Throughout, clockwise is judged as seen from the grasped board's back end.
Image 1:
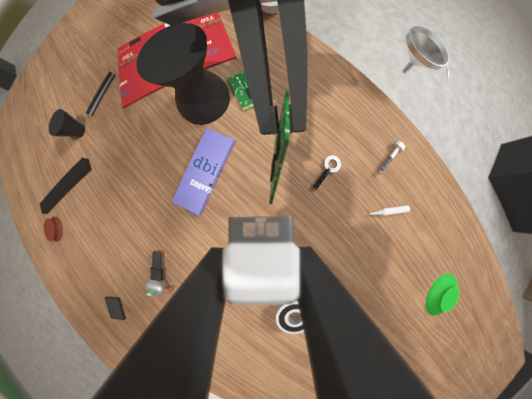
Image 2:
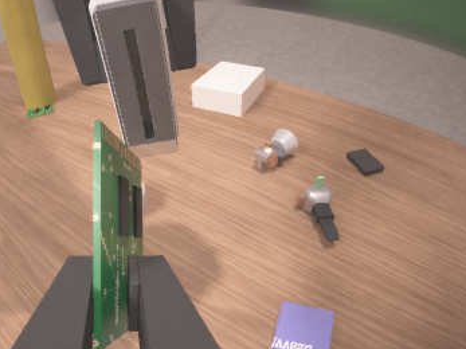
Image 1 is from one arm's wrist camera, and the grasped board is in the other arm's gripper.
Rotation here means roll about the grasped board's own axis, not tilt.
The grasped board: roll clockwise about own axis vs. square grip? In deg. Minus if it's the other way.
-18
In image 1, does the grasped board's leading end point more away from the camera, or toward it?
toward
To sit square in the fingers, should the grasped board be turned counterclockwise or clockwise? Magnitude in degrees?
clockwise, 18 degrees
